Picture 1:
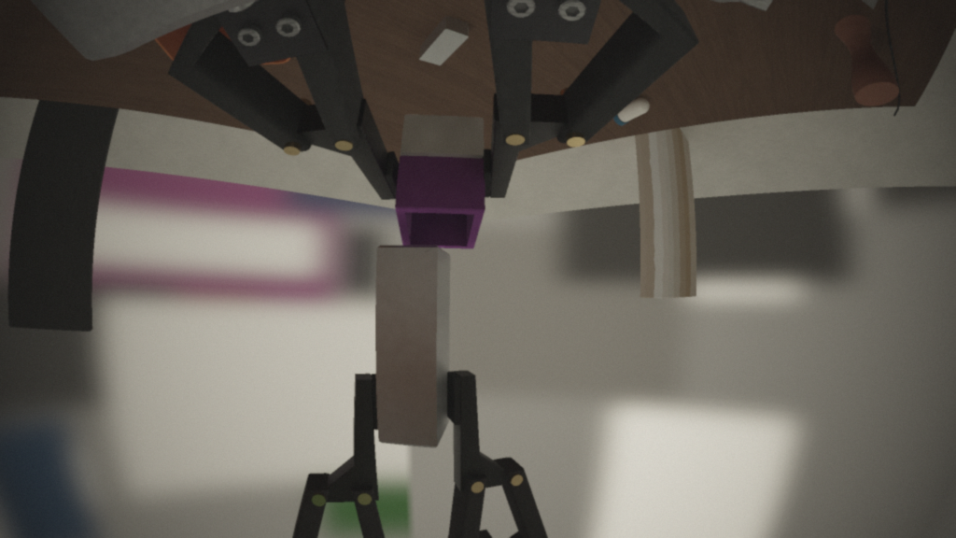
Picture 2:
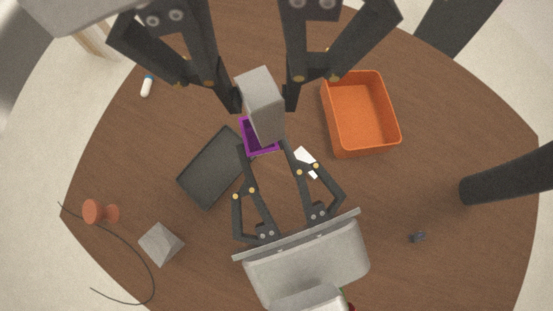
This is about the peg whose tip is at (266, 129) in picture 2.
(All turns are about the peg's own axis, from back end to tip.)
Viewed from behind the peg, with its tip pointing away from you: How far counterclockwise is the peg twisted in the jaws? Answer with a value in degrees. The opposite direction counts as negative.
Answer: +24
